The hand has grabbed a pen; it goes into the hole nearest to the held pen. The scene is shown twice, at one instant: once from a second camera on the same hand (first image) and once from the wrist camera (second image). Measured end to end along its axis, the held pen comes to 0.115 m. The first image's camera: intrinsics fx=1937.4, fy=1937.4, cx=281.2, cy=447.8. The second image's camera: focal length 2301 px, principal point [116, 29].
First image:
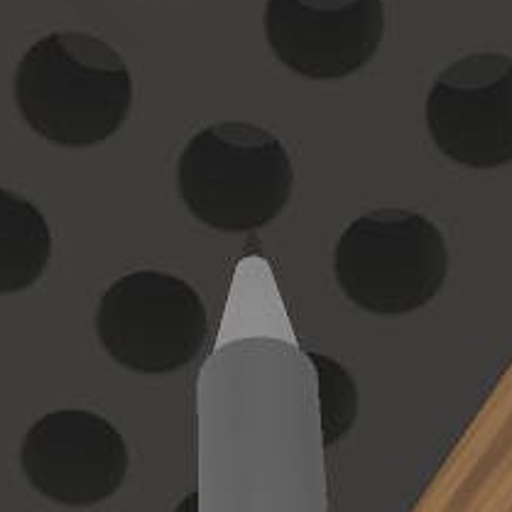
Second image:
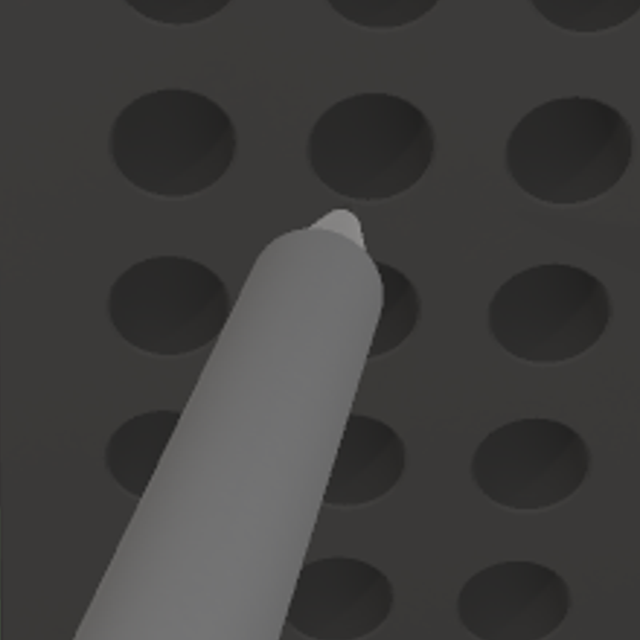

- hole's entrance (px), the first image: [234, 178]
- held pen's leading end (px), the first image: [251, 235]
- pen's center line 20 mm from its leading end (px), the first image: [257, 373]
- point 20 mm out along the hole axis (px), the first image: [223, 247]
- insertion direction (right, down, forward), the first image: [0.03, -0.44, 0.90]
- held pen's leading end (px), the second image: [349, 207]
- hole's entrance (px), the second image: [371, 149]
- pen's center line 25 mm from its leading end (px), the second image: [309, 308]
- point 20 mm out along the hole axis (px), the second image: [390, 272]
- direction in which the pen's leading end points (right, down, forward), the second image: [0.22, -0.24, 0.95]
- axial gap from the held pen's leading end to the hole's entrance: 11 mm
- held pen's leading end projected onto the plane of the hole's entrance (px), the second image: [340, 142]
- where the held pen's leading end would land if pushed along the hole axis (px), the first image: [256, 197]
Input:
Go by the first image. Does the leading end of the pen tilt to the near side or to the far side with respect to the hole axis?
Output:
near side
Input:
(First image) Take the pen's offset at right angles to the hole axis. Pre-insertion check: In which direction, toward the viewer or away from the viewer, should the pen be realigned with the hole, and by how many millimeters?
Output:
Toward the viewer, 2 mm
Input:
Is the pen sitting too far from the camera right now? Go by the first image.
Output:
Yes
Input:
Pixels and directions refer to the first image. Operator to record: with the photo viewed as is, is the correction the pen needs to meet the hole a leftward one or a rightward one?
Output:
Leftward
